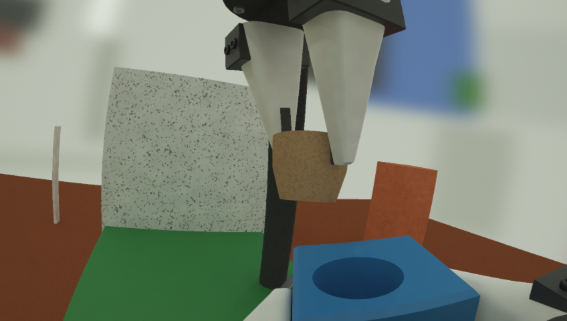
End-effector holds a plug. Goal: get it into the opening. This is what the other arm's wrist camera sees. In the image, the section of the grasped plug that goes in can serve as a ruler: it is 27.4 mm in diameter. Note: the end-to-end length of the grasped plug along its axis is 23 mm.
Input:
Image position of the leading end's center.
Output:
(307, 200)

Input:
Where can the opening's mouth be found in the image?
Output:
(358, 275)

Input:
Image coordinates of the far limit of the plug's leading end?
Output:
(309, 200)

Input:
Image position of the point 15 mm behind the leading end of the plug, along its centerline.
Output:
(310, 159)

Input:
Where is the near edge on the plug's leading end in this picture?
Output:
(305, 201)

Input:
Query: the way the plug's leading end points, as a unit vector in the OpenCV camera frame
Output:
[-0.07, 0.99, -0.12]

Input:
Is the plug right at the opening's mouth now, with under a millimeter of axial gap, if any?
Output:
no

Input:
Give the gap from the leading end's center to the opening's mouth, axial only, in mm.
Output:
19.4

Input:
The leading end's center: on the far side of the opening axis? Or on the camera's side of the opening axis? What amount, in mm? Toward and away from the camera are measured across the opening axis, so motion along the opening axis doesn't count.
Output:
22.2 mm to the far side

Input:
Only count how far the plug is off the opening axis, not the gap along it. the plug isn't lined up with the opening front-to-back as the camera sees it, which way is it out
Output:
back, away from the camera

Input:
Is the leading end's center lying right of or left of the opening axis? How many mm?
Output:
16.3 mm left

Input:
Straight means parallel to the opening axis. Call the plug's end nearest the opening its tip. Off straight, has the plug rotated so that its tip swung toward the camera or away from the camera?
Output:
Toward the camera

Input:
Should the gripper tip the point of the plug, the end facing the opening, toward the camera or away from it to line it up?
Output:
Away from it

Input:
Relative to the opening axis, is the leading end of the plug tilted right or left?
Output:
left
